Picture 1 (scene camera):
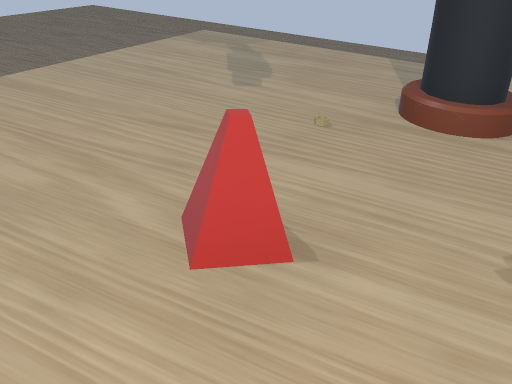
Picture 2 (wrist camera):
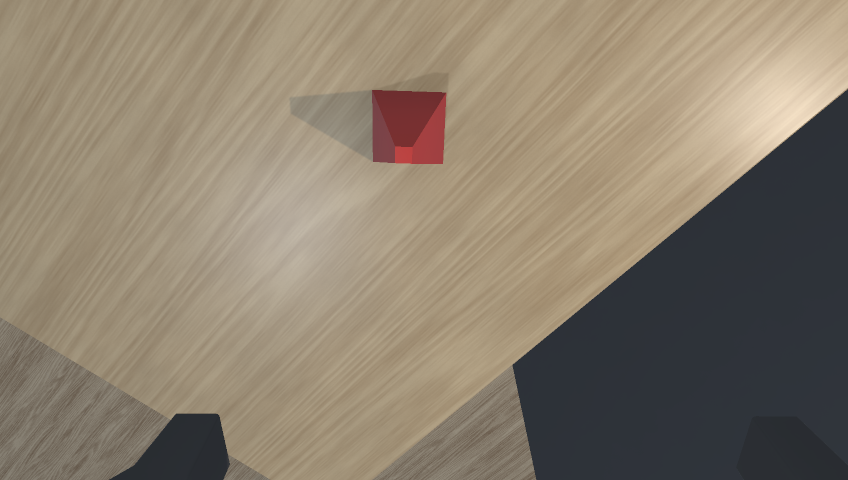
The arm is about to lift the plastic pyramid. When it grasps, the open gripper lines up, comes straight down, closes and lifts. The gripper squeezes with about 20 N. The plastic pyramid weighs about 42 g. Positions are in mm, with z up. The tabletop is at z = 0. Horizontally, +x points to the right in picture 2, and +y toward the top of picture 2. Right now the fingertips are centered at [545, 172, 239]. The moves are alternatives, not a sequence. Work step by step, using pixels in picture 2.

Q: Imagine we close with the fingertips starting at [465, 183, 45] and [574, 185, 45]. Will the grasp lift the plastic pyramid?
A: Open fingertips: [301, 145] and [508, 142]
Their height above the table: 45 mm
Way in: clear.
The fingers overlap it by 14 mm from their tips.
Width at the pads: 17 mm
Once gripped, the pads press on it about 15° from head-on.
Weight: about 42 g
Center of mass: [407, 135], 2 mm horizontally from the middle of where it's gripped
The pads can hold that.
Answer: Yes.

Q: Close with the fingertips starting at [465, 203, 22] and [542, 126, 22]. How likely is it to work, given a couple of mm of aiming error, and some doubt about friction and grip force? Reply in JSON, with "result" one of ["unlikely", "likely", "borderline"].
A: Open fingertips: [307, 99] and [444, 228]
Their height above the table: 22 mm
Way in: clear.
The fingers overlap it by 10 mm from their tips.
They meet a corner or a slope.
That's too steep for friction to hold.
Answer: {"result": "unlikely"}

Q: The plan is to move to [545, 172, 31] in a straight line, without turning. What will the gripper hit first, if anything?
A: Path of the gripper's tip: [481, 442] to [451, 159]
Height above the table: 239 mm to 31 mm
Nothing is in the way.
Answer: Nothing
